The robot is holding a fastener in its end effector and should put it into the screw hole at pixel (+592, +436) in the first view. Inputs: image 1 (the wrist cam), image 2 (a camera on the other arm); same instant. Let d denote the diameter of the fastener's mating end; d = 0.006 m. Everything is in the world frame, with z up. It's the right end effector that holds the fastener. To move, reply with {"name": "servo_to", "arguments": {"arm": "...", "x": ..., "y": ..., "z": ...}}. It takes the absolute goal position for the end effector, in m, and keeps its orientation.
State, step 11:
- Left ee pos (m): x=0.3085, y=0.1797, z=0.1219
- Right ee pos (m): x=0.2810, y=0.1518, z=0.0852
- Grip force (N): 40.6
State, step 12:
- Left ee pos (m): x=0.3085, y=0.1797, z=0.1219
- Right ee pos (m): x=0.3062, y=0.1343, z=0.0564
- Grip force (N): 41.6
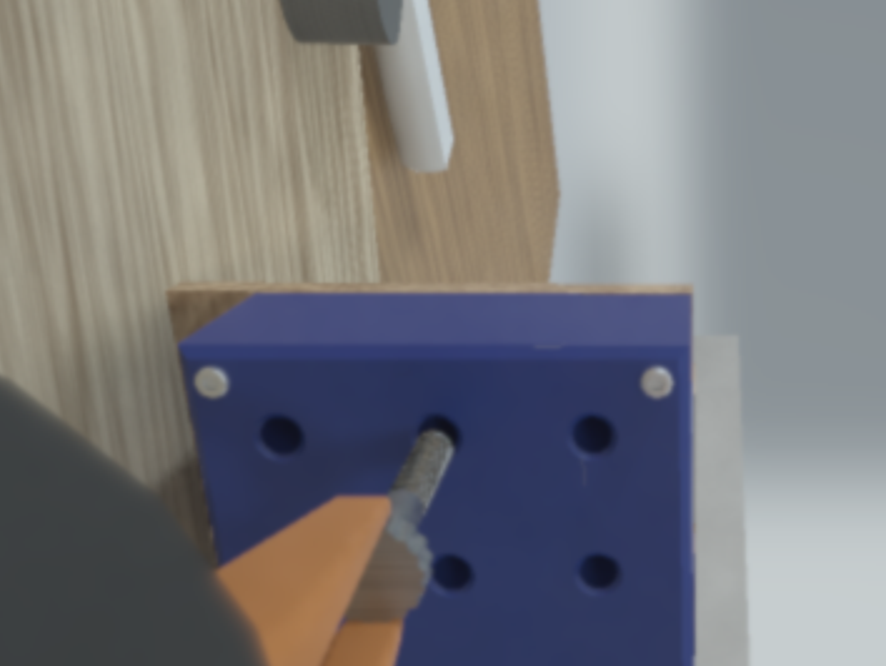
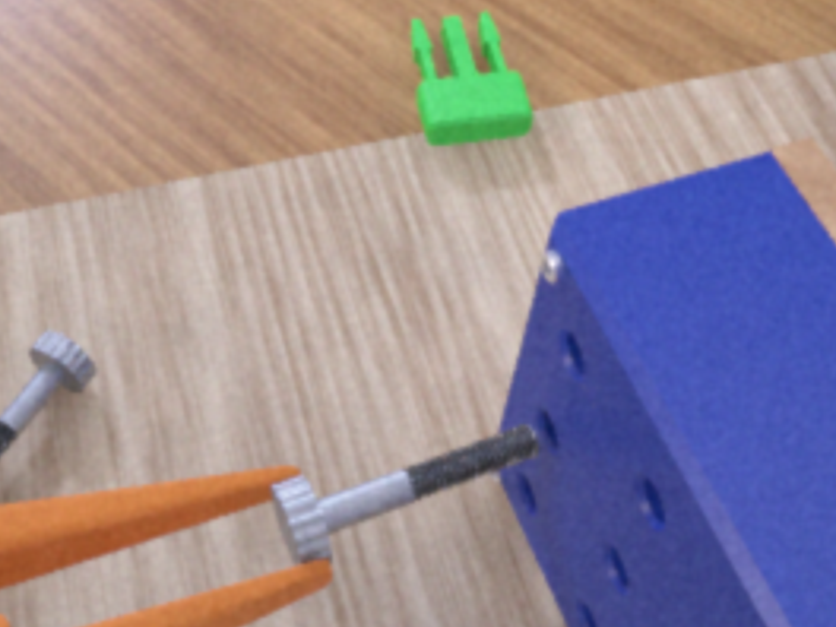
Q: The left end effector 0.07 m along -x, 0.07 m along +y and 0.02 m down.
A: {"name": "servo_to", "arguments": {"arm": "left", "x": 0.2385, "y": 0.2497, "z": 0.1019}}
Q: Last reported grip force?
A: 41.6 N
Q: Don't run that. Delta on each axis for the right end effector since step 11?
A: x=0.0252, y=-0.0175, z=-0.0288
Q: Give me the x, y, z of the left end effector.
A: x=0.3085, y=0.1797, z=0.1219
